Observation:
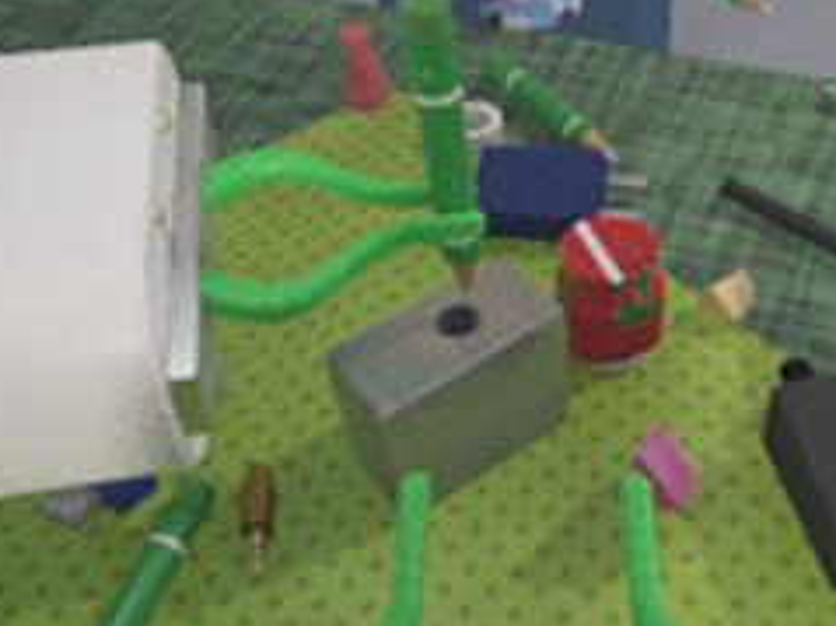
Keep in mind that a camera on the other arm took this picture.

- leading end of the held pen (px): (468, 296)
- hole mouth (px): (456, 318)
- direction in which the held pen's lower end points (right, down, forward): [0.07, 0.64, 0.76]
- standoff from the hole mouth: 4 mm
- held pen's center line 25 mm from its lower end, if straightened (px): (459, 226)
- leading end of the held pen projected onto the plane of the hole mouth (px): (470, 305)
